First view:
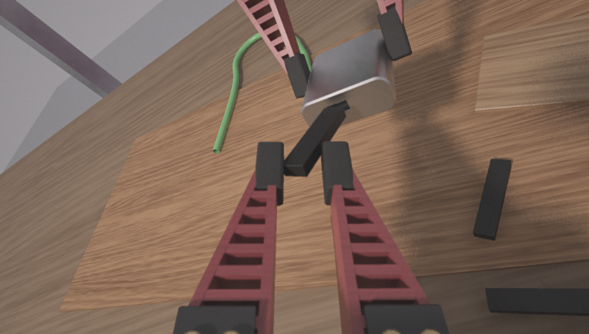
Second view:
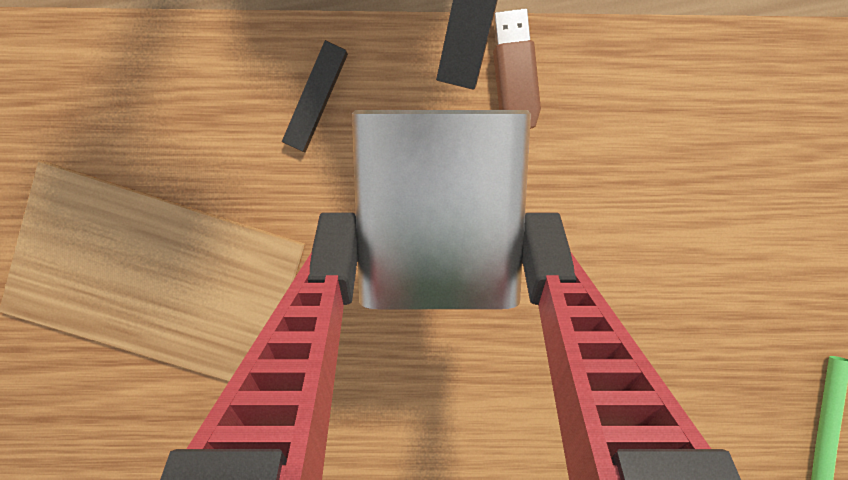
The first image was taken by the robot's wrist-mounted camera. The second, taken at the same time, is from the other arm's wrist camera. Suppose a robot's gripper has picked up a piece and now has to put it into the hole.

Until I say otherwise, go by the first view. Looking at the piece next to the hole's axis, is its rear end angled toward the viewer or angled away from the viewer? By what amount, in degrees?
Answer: 4° toward
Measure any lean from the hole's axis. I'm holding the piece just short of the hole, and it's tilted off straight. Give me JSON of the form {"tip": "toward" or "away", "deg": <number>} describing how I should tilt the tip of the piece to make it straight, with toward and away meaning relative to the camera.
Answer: {"tip": "toward", "deg": 4}
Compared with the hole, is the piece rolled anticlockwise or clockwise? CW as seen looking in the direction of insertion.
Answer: clockwise
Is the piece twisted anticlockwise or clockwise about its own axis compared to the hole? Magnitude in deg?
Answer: 9° clockwise
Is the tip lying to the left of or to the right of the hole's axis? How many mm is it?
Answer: 1 mm left
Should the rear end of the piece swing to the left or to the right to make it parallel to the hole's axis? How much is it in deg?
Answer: 16° right
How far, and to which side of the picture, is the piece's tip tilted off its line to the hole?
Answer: 16° to the right
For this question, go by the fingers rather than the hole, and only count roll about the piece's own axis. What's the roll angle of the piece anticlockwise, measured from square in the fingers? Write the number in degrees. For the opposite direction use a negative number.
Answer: 19
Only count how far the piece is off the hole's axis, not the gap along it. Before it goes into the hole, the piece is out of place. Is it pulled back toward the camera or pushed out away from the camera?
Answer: Pulled back
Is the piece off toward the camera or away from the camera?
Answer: toward the camera
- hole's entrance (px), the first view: (338, 108)
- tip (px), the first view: (335, 111)
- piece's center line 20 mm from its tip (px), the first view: (317, 137)
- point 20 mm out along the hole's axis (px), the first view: (335, 138)
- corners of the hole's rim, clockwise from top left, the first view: (326, 107), (345, 100), (350, 109), (331, 115)
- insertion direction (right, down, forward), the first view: [0.16, -0.70, 0.69]
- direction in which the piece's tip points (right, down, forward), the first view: [0.42, -0.59, 0.68]
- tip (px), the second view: (456, 84)
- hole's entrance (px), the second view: (454, 110)
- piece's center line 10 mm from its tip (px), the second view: (467, 36)
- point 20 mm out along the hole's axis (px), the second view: (456, 15)
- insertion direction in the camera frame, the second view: [0.00, 0.96, 0.26]
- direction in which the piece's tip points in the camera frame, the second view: [-0.21, 0.87, 0.44]
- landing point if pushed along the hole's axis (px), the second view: (455, 110)
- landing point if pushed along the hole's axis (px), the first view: (336, 104)
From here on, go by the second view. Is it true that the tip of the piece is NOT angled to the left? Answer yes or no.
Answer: no
